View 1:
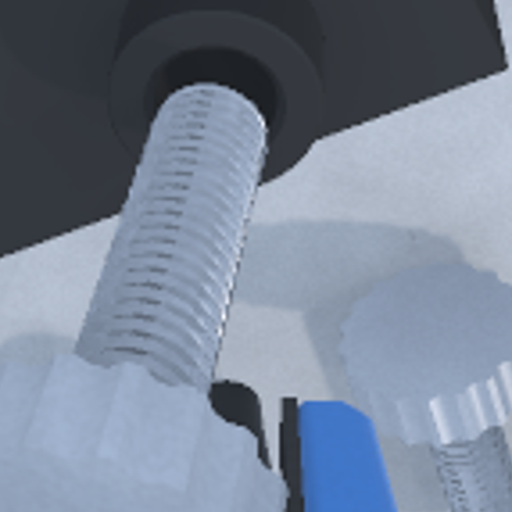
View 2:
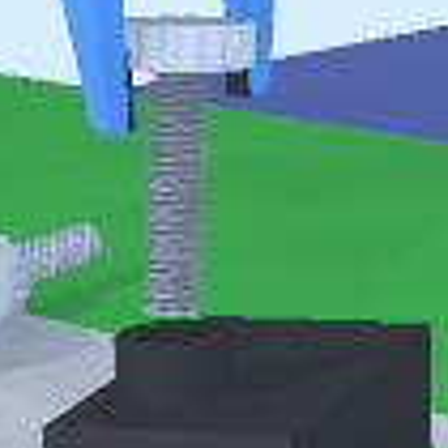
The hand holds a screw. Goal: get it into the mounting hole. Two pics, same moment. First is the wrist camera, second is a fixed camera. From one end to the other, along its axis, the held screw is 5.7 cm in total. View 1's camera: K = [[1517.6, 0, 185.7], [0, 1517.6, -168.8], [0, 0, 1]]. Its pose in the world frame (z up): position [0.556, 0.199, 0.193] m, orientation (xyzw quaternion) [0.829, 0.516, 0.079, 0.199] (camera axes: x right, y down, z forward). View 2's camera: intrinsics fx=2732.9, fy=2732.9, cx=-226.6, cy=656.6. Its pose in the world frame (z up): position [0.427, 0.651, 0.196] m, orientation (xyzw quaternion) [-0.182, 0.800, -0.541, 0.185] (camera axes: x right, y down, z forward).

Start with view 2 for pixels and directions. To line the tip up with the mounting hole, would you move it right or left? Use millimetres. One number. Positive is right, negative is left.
-0.1

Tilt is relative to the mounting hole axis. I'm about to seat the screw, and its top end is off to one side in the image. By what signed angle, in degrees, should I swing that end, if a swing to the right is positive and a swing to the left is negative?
-5°

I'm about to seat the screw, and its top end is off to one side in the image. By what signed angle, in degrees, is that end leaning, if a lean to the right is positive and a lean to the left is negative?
5°

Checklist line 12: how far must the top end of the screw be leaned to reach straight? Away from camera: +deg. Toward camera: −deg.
-4°
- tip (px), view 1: (212, 129)
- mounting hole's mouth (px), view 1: (214, 105)
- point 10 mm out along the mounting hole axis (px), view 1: (208, 163)
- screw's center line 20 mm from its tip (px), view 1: (175, 256)
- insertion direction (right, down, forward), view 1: [0.07, -0.41, 0.91]
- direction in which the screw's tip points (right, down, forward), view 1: [0.18, -0.40, 0.90]
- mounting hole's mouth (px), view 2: (171, 332)
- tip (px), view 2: (170, 311)
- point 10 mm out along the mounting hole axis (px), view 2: (168, 283)
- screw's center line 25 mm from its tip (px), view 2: (175, 185)
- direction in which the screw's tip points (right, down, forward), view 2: [0.00, 0.96, 0.29]
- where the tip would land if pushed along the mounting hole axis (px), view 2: (171, 332)
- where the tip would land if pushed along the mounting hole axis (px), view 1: (214, 105)
